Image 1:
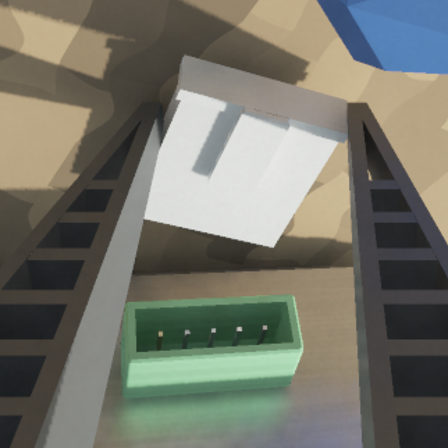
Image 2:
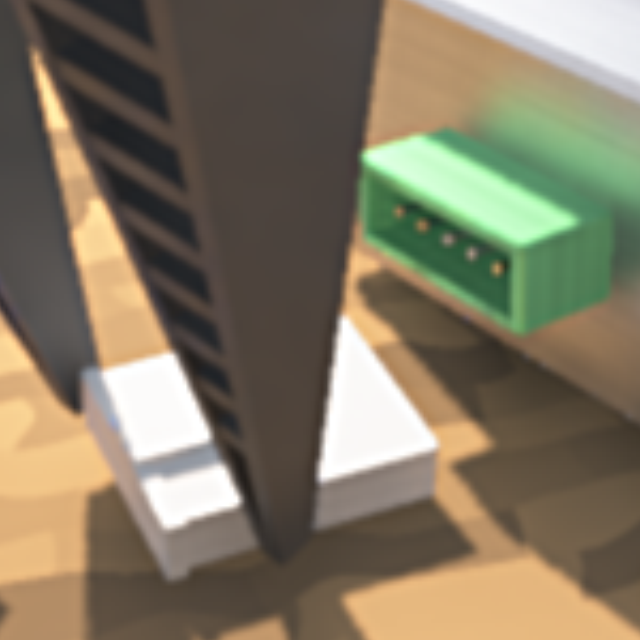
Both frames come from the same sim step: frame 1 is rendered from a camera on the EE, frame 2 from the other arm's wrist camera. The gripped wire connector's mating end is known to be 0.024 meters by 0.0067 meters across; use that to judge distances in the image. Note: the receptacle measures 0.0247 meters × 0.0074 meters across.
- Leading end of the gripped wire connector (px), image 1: [204, 216]
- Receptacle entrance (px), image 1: [214, 325]
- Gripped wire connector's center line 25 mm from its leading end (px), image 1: [256, 117]
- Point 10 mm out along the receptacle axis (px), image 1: [223, 292]
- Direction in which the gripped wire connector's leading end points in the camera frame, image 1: [-0.38, 0.69, 0.62]
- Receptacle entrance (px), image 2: [436, 243]
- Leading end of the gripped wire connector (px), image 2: [388, 400]
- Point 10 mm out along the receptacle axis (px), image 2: [358, 272]
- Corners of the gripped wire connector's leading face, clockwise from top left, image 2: [343, 311], [440, 445], [436, 493], [341, 359]
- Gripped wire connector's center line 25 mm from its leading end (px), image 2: [168, 460]
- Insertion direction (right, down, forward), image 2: [0.79, -0.36, 0.49]
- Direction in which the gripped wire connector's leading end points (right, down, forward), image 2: [0.89, -0.27, 0.36]
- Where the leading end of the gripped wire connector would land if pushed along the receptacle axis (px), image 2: [443, 377]
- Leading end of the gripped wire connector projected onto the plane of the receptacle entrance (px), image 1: [199, 242]
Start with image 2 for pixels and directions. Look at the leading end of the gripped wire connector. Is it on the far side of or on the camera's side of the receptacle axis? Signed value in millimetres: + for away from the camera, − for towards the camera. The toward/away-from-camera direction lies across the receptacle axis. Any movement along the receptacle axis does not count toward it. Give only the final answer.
8.2
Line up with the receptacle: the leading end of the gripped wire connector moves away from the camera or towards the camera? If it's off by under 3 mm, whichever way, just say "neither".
Towards
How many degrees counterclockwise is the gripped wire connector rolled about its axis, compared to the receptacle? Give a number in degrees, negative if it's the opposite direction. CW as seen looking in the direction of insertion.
-9
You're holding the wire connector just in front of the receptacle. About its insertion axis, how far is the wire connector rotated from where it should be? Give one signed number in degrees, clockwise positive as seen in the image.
+9°
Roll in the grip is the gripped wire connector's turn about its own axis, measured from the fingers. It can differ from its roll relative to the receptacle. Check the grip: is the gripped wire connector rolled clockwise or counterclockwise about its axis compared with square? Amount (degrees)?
Counterclockwise, 2°
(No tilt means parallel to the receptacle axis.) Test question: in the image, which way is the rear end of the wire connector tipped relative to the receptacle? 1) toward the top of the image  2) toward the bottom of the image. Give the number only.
1
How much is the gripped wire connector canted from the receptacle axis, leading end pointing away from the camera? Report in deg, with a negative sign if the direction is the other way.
-9
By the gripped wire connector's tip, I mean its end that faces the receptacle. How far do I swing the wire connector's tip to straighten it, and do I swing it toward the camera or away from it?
9°, away from the camera
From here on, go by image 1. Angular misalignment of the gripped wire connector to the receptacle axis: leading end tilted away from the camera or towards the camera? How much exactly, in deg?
Towards, 3°
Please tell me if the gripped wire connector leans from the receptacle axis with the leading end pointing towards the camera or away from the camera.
Towards
